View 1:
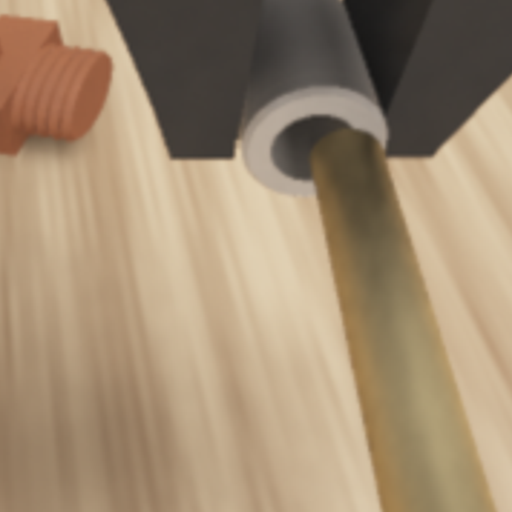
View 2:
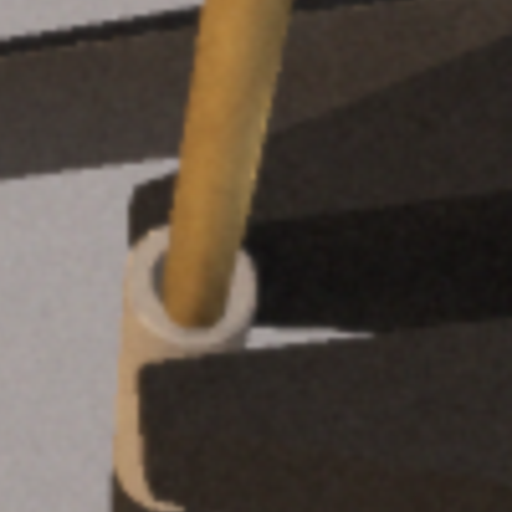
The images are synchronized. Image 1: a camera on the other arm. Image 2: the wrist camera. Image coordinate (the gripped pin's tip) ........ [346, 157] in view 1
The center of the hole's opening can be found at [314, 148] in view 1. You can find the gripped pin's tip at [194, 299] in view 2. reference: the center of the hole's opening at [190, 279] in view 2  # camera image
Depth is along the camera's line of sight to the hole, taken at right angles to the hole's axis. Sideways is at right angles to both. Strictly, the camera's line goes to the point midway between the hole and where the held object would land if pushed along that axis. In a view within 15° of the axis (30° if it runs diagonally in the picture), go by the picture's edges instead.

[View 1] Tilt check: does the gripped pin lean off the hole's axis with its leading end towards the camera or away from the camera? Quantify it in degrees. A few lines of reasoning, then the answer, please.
If it were straight, the gripped pin would be seen about 43° from end-on
It's seen about 41° from end-on
Its rear end leans 43 - 41 = 2° towards the camera, so its leading end points away from the camera
Final answer: 2° away
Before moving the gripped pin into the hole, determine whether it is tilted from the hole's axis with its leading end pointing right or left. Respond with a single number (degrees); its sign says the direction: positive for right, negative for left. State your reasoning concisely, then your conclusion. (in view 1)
Leading end at [346, 157]
20 mm back along its center line: [411, 410]
If it were straight, that would be at [420, 416]
The difference has a component of 7.0 px left
At about 20.9 px/mm, that's 7.0 / 20.9 = 0.3 mm
Its rear end leans asin(0.3 / 20) = 1° that way, so its leading end points right
Final answer: +1
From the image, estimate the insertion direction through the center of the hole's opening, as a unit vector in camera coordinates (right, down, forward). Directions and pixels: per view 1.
[0.01, -0.69, 0.72]
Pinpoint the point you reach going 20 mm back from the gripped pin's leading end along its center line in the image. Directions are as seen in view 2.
[221, 144]
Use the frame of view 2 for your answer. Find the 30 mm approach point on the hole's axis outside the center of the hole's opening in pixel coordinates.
[223, 39]
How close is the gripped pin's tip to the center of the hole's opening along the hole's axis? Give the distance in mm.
0.9 mm
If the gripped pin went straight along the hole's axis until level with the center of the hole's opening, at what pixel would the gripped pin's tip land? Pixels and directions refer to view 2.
[193, 305]
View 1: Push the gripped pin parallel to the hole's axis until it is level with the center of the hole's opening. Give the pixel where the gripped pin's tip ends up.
[343, 148]
